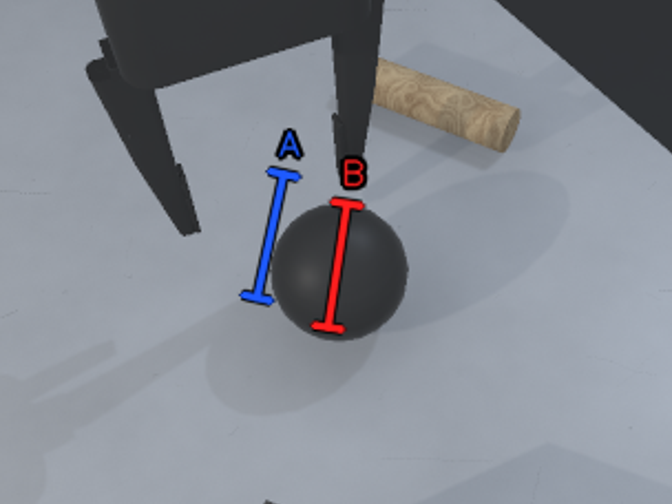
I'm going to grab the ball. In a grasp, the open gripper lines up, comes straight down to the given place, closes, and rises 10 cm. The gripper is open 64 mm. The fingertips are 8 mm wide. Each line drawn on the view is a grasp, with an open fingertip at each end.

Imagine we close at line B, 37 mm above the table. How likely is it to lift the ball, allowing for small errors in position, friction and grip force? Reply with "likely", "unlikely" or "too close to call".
likely
